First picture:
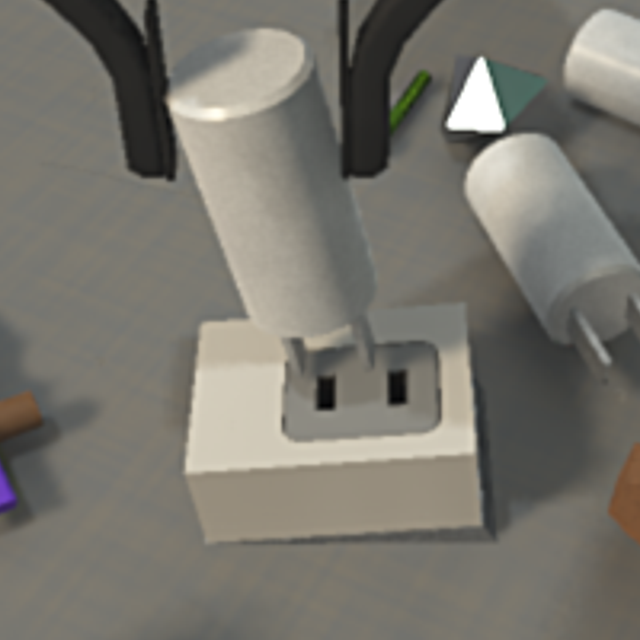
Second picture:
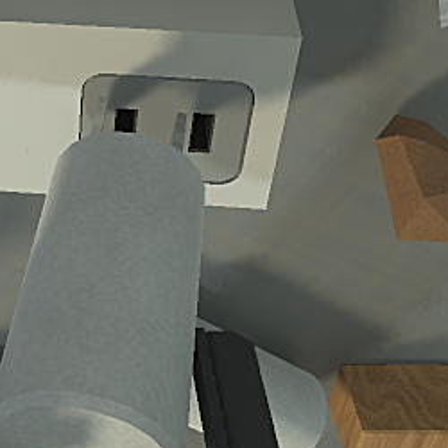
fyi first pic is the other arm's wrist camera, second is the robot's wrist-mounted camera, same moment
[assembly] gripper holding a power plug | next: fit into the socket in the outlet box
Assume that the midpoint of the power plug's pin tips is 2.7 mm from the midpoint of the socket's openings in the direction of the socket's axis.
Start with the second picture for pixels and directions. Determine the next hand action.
Swing the power plug's rear end 6 deg right, pivoting on its tip. Turn it 5 deg counterclockwise, as seen from its rear end. Move the power plug 0.38 cm right and 0.49 cm to the far side. Then guide it straight in.
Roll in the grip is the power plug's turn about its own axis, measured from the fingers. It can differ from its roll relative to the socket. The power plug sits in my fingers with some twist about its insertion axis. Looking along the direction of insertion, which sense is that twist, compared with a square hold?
Clockwise
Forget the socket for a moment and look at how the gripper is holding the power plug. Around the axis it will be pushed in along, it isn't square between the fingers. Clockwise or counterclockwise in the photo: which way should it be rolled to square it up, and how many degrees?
counterclockwise, 5 degrees
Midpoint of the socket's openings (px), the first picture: (361, 390)
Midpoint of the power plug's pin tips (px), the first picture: (336, 363)
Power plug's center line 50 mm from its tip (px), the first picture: (260, 138)
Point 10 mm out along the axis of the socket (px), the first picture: (355, 351)
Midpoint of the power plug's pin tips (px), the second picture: (139, 118)
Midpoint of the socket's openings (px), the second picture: (163, 130)
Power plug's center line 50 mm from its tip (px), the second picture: (96, 368)
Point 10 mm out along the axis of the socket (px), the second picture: (165, 171)
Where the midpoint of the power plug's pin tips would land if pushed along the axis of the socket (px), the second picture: (139, 108)
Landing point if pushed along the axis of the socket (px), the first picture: (338, 373)
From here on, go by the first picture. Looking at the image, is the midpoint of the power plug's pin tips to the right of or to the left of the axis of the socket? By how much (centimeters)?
Left, 0.37 cm
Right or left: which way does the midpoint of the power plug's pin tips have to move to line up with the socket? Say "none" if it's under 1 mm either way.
Right
